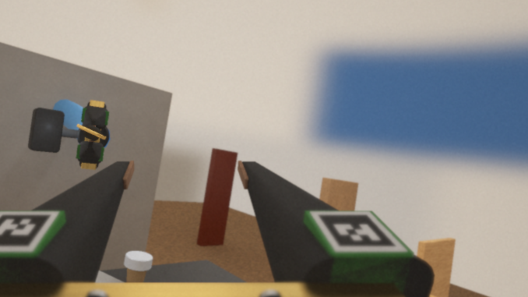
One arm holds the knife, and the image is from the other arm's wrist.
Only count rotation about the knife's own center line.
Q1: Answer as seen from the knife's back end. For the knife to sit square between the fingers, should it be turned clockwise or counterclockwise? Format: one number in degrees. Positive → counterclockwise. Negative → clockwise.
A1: -18.2
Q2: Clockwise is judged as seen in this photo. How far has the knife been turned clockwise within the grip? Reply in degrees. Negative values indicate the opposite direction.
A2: 18.2
